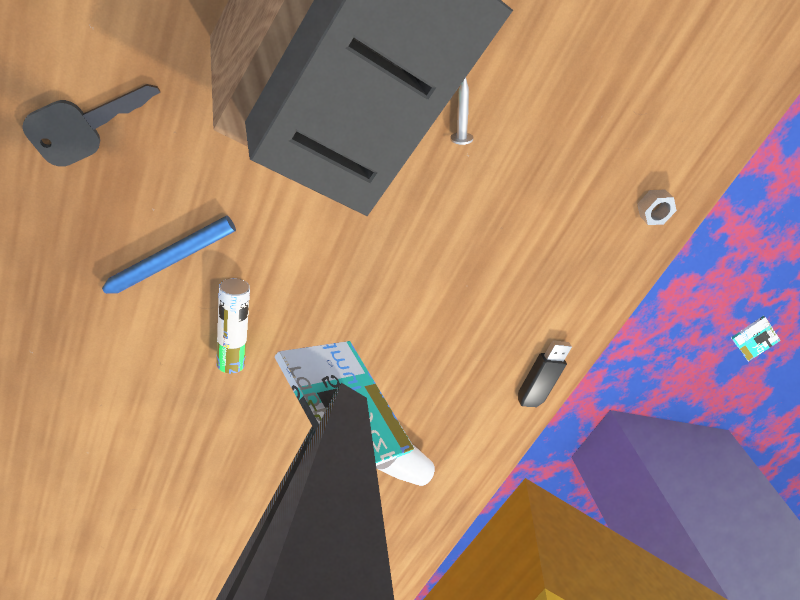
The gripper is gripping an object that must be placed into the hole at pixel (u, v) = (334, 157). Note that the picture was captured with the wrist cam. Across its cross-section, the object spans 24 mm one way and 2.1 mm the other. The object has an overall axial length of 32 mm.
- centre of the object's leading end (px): [313, 347]
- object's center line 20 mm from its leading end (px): [354, 417]
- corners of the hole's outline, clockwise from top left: [296, 132], [374, 173], [369, 180], [291, 140]
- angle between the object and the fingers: 57°
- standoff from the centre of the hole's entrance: 41.2 mm
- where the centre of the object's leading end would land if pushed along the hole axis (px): [295, 252]
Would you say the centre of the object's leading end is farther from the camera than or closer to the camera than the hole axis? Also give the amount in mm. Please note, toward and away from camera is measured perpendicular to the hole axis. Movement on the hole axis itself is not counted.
26.6 mm farther
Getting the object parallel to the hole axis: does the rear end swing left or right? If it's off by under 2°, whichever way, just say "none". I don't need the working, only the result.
left
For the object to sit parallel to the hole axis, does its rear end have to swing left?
yes
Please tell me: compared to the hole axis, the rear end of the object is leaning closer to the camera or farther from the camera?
farther
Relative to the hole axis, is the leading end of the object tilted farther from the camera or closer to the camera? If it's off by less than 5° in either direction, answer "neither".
closer
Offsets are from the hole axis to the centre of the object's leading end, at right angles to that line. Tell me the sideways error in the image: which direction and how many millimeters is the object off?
Left, 16.8 mm
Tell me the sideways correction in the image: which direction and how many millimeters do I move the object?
Right, 16.8 mm
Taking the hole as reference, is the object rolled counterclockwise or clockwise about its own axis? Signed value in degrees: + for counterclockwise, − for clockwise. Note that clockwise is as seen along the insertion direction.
1
